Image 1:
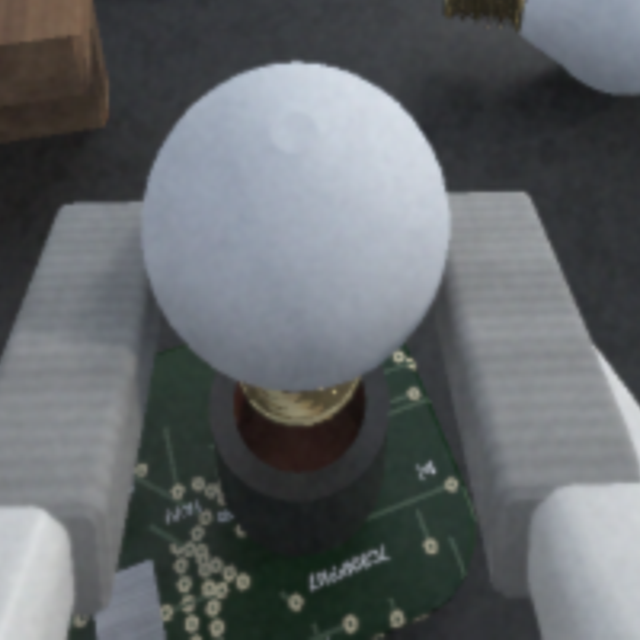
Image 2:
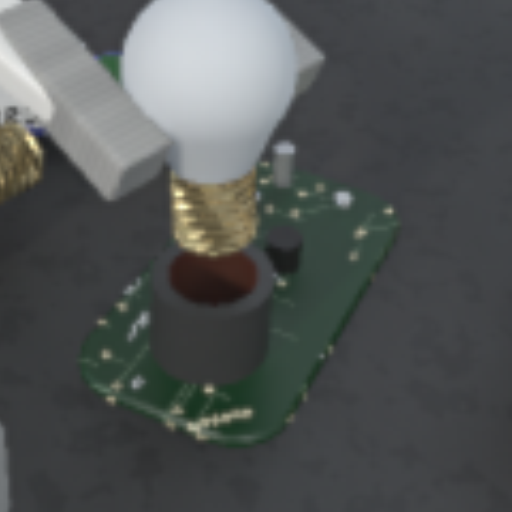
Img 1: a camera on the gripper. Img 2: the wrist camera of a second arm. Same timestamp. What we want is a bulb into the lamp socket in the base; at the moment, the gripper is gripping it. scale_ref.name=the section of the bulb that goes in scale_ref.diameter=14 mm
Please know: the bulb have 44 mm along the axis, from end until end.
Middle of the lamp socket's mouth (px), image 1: (299, 399)
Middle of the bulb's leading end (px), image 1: (298, 359)
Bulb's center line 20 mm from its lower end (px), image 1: (297, 273)
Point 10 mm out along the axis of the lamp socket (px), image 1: (298, 355)
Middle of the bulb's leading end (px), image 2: (215, 231)
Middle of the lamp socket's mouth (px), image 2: (213, 274)
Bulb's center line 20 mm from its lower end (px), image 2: (211, 126)
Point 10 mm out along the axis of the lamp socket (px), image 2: (215, 227)
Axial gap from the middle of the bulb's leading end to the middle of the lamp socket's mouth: 9 mm
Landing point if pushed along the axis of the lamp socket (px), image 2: (213, 274)
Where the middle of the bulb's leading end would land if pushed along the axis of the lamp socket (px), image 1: (299, 399)

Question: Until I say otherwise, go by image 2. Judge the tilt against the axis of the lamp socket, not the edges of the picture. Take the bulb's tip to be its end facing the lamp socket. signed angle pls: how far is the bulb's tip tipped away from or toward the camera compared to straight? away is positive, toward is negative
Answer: -3°

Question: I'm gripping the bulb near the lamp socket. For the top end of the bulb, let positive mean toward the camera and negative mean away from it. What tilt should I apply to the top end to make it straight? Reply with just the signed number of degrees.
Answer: 3

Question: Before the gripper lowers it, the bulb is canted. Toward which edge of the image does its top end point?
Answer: Left

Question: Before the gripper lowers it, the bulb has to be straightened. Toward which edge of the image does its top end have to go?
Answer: Right

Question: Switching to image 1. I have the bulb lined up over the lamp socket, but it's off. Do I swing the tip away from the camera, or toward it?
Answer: Toward the camera.

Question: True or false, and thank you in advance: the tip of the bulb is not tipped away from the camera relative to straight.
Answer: False
